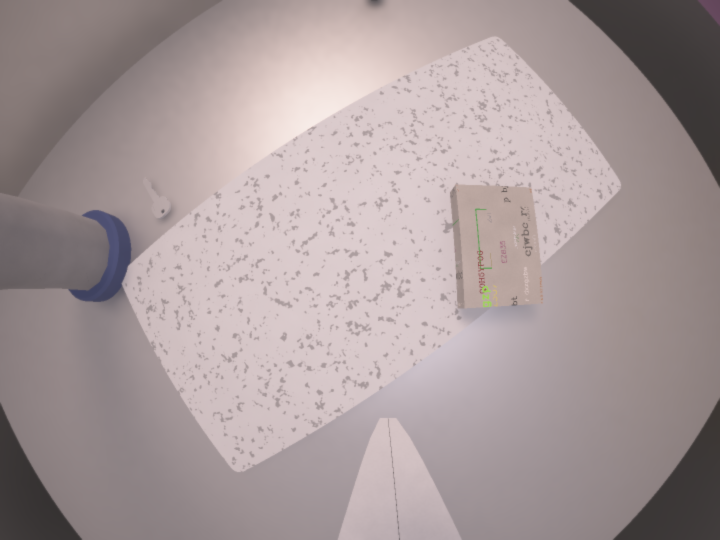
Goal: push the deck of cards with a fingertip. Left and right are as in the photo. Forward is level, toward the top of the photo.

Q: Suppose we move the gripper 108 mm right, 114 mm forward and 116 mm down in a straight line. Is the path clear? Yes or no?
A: No
